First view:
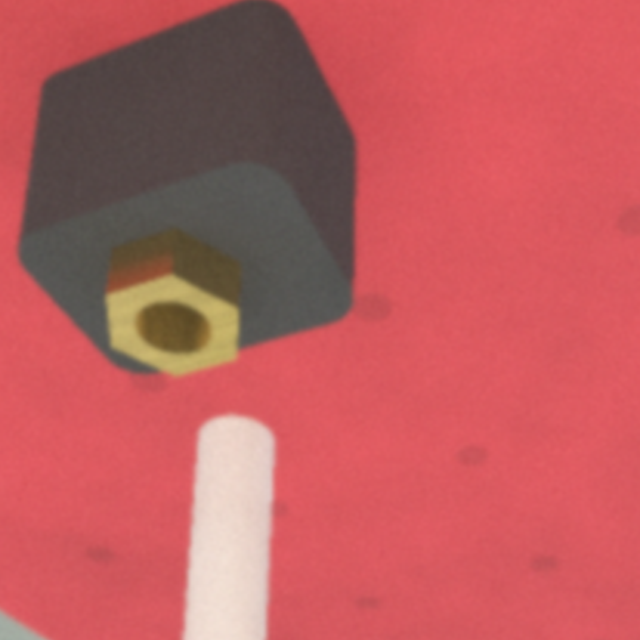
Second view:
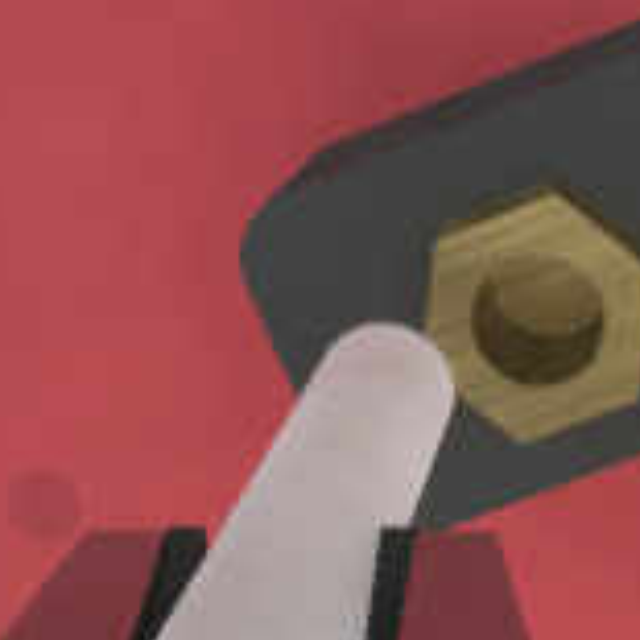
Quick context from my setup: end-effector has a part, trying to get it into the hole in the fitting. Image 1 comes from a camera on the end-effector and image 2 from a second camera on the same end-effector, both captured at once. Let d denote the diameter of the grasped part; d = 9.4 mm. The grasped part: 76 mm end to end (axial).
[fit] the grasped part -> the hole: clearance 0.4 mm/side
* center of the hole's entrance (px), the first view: (173, 328)
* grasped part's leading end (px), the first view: (236, 440)
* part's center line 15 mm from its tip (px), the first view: (230, 542)
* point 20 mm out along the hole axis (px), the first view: (162, 455)
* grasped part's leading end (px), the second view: (385, 390)
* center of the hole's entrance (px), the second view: (538, 320)
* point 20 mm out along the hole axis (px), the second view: (520, 382)
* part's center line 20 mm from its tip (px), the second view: (346, 472)
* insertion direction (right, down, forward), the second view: [0.00, -0.34, 0.94]
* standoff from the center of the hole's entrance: 18 mm
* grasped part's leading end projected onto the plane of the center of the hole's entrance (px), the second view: (414, 333)
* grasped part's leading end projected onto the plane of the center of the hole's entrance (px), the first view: (243, 323)

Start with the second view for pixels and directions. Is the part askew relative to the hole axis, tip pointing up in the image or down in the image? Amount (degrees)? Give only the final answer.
1 degree up

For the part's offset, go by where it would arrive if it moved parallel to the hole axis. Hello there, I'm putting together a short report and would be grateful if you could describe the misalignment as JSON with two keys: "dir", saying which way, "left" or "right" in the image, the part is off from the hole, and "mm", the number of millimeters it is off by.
{"dir": "left", "mm": 9}

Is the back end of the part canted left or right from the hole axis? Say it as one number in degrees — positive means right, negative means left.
0

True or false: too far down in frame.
True

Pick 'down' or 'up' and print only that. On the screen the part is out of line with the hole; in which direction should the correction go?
up
